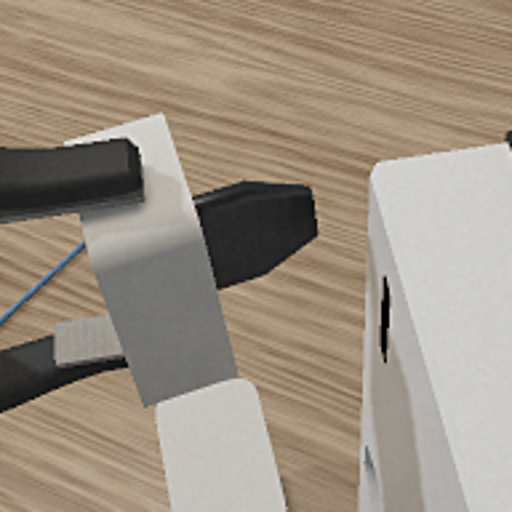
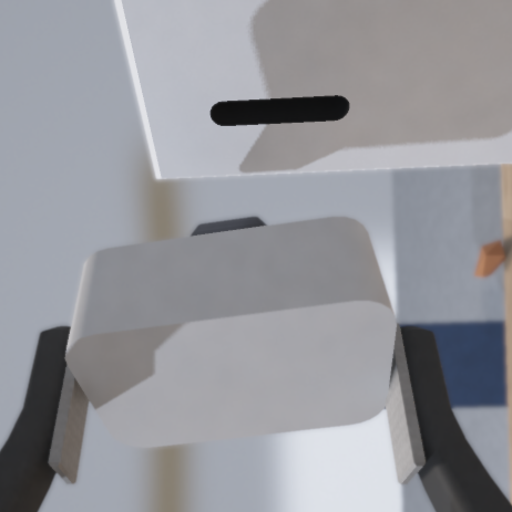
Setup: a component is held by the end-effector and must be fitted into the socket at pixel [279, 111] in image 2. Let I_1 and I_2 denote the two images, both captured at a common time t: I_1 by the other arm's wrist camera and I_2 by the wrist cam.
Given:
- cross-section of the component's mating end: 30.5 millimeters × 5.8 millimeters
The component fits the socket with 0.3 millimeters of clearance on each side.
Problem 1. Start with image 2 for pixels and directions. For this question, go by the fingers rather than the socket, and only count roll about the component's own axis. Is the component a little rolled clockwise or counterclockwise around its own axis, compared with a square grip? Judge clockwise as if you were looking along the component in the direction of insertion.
counterclockwise

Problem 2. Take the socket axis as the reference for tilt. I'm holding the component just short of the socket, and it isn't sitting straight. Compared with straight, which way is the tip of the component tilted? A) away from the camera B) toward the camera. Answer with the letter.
A

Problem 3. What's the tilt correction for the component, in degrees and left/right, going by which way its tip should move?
3.0° right

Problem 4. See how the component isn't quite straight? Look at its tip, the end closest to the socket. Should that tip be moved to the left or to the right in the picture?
Right

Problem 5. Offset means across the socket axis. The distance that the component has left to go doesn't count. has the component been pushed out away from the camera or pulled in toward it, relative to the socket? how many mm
pushed out away from the camera, 23.6 mm

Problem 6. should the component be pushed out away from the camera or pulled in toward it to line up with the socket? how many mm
pulled in toward the camera, 23.6 mm

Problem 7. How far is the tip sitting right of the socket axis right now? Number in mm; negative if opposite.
-12.6

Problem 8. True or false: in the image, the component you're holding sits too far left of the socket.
True

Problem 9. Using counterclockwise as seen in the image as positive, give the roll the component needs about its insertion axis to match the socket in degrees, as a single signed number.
-4.4

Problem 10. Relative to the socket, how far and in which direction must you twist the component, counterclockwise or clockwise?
Twist it 4.4° clockwise.
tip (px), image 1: [313, 210]
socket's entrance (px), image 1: [384, 320]
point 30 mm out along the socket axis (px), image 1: [252, 342]
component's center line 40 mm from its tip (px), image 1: [146, 264]
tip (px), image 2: [228, 224]
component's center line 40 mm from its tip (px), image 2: [235, 347]
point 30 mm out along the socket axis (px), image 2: [285, 207]
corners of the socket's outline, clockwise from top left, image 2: [209, 101], [350, 94], [346, 120], [212, 126]
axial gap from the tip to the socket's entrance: 11.5 mm
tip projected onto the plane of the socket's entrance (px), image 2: [228, 192]
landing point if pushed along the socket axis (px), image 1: [362, 203]
